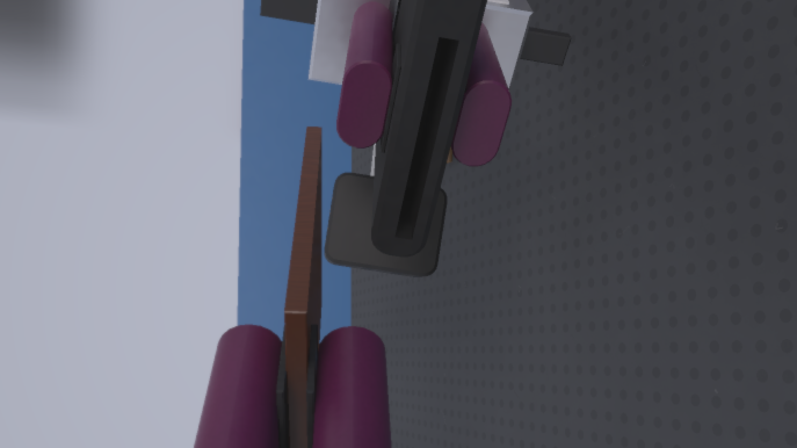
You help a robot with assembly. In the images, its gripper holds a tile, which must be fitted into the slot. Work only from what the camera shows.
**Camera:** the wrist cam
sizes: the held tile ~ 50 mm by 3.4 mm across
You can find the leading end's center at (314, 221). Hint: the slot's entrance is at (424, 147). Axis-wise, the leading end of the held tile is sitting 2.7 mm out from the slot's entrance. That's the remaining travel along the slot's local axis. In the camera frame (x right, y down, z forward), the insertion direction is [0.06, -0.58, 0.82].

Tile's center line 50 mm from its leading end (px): (305, 348)
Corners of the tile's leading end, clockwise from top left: (306, 126), (321, 126), (321, 302), (309, 302)
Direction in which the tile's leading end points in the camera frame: [0.01, -0.57, 0.82]
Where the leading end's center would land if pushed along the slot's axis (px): (315, 216)
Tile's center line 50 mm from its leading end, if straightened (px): (292, 349)
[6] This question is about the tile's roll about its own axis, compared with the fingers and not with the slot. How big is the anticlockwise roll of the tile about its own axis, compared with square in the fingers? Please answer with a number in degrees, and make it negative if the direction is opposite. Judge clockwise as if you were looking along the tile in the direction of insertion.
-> 0
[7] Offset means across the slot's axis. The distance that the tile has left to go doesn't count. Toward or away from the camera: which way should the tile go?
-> Toward the camera
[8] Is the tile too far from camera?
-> Yes
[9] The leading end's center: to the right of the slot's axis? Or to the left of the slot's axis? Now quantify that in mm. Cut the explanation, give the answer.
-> Left, 25.4 mm
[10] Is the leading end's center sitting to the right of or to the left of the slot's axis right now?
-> Left
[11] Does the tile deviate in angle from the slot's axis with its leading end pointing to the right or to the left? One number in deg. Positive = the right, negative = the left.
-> -3
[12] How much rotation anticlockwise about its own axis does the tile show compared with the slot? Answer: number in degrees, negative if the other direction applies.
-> 8
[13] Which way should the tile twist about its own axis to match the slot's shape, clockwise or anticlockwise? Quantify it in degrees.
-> Clockwise, 8°
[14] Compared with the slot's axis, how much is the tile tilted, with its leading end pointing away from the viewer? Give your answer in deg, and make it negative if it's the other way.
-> 1
